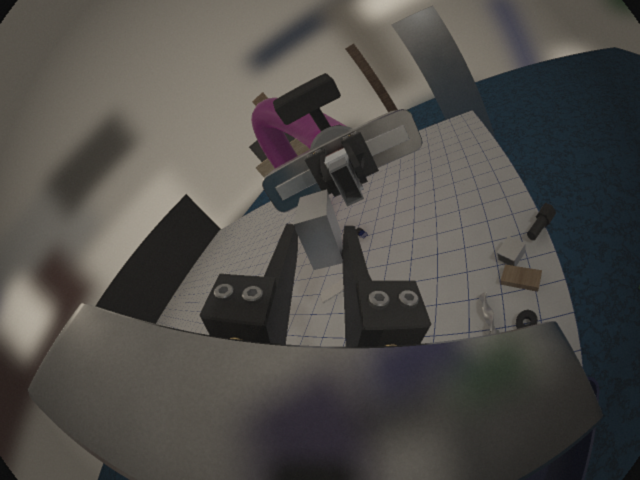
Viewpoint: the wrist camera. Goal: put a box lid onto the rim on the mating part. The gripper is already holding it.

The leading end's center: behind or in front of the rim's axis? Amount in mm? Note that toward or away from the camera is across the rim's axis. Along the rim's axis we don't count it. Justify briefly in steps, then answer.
Leading end at (321, 214), rim at (346, 185)
Gap along the axis ≈ 1.7 mm
Pushed straight on, it lands at (321, 213)
Its miss has a component of 28.2 px away from the viewer
Scale that way ≈ 1.74 px/mm
Offset = 28.2 / 1.74 = 16.2 mm
So: behind, 16.2 mm
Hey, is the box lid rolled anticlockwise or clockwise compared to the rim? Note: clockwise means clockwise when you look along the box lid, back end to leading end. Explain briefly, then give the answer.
Across its leading end, its midline runs from (308, 218) to (334, 211)
Matched to the rim, that would run from (309, 220) to (333, 209)
So it's rolled about 10° clockwise
So: clockwise
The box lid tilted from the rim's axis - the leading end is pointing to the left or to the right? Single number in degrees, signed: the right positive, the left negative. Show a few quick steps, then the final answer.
Leading end at (321, 214)
20 mm back along its center line: (320, 233)
If it were straight, that would be at (319, 229)
The difference has a component of 0.7 px to the right
At about 2.08 px/mm, that's 0.7 / 2.08 = 0.3 mm
Its back end leans asin(0.3 / 20) = 1° that way, so its leading end points to the left
So: -1
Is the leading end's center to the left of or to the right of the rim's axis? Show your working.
Leading end at (321, 214), rim at (346, 185)
Gap along the axis ≈ 1.7 mm
Pushed straight on, it lands at (321, 213)
Its miss has a component of 25.8 px to the left
Scale that way ≈ 1.83 px/mm
Offset = 25.8 / 1.83 = 14.1 mm
So: left
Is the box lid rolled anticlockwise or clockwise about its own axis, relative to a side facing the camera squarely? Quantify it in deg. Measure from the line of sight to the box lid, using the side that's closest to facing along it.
anticlockwise, 21 degrees
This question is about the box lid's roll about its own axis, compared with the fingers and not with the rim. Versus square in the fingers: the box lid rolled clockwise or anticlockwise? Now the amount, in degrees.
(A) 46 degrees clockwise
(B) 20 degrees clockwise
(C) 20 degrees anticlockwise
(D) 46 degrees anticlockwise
C
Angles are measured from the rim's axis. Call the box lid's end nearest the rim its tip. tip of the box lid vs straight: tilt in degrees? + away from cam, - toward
-6°
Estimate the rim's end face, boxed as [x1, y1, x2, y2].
[328, 162, 364, 206]
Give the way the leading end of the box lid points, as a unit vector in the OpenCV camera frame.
[0.03, -0.55, 0.84]
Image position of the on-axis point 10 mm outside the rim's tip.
(348, 190)
